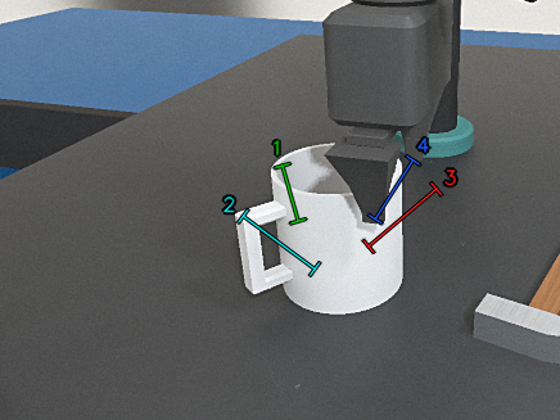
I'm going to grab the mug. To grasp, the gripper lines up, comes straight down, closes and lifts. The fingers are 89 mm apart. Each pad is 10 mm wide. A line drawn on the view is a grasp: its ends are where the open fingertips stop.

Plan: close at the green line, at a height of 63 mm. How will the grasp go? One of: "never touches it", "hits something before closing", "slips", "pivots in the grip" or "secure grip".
hits something before closing
